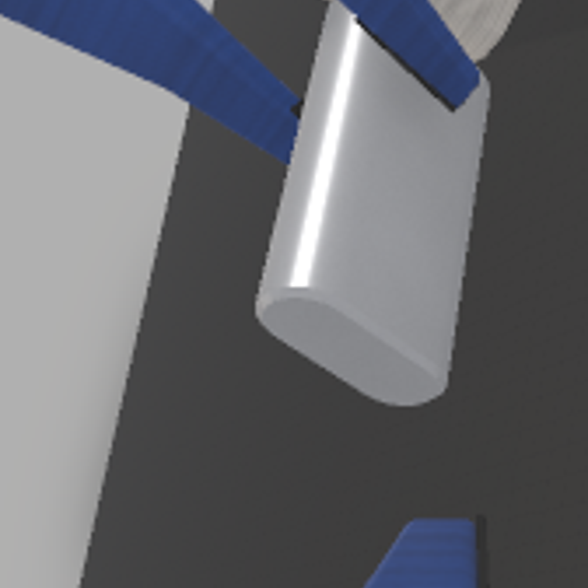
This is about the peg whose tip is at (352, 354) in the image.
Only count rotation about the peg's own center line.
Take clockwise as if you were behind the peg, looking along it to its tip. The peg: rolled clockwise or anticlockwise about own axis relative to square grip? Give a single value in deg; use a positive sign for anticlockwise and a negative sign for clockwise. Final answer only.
15.6
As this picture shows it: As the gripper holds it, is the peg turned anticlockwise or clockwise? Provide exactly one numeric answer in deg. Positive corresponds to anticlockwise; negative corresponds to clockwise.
-15.6
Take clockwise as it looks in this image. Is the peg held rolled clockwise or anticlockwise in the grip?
clockwise
